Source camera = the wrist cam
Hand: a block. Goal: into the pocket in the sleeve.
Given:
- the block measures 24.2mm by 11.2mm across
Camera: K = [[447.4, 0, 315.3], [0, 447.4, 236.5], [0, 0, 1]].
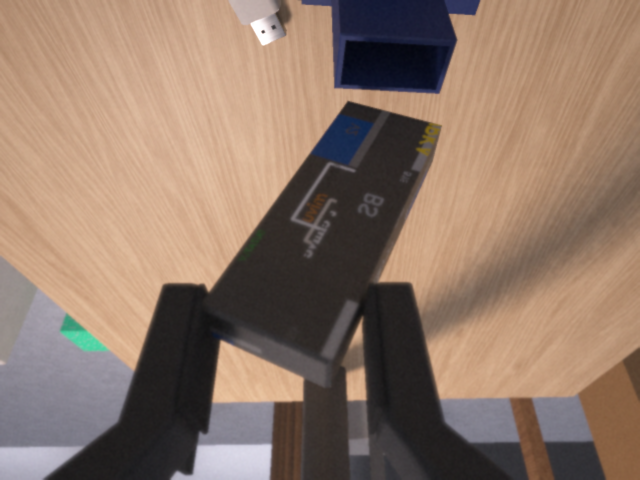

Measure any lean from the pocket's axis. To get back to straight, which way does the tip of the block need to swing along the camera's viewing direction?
Toward the camera
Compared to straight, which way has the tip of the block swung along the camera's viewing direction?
Away from the camera
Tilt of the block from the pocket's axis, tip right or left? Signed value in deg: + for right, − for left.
23
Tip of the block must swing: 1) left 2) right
1
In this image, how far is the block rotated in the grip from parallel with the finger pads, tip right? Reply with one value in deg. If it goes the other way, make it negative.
25
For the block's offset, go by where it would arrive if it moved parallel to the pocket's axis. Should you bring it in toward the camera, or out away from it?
In toward the camera
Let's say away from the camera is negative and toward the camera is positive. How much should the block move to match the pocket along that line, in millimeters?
+9.8 mm
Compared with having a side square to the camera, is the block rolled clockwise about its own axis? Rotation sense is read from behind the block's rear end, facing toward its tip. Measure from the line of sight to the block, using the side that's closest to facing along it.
no
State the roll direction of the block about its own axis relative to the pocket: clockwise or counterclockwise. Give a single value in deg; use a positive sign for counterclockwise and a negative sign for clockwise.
4
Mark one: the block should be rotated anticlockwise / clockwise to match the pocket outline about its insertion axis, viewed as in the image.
clockwise
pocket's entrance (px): (393, 66)
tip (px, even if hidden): (391, 129)
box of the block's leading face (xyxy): [349, 102, 439, 156]
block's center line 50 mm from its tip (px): (306, 276)
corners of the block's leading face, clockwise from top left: (351, 102), (439, 125), (431, 156), (349, 133)
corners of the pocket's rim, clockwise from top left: (345, 40), (450, 46), (435, 89), (340, 84)
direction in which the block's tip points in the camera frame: [0.42, -0.70, 0.57]
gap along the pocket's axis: 12.1 mm
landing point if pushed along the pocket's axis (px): (387, 99)
